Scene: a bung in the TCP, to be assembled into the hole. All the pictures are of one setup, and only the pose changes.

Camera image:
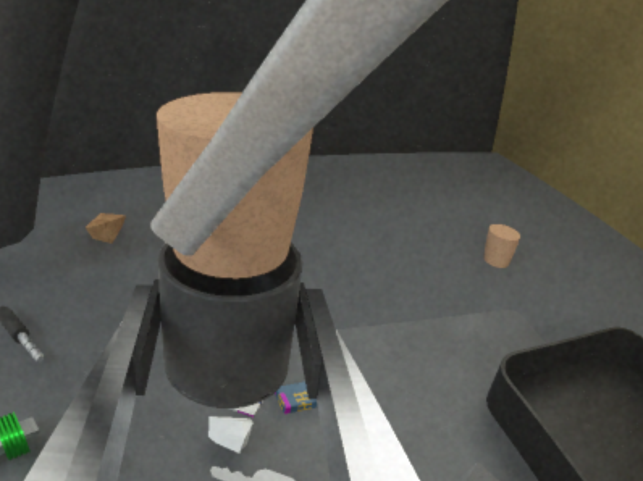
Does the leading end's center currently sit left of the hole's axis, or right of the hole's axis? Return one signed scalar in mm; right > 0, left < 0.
0.0
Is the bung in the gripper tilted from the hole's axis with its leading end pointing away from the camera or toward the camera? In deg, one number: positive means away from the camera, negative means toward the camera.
0.0

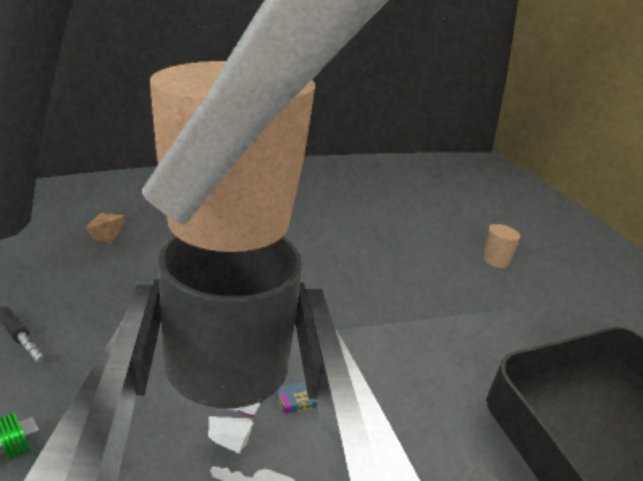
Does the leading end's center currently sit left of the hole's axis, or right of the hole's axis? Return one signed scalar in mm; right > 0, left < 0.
-0.8
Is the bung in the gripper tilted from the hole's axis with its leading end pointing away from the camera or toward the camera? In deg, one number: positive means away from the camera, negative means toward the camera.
0.0

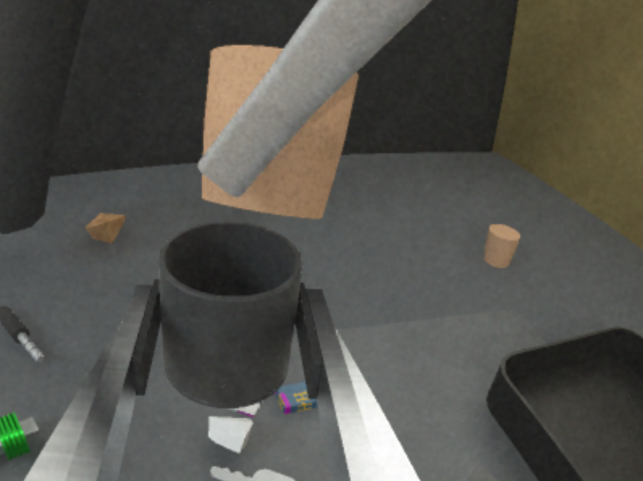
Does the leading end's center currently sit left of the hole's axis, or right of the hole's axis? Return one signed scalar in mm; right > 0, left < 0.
6.1
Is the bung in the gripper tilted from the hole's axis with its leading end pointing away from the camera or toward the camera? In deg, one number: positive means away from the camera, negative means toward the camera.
-22.7
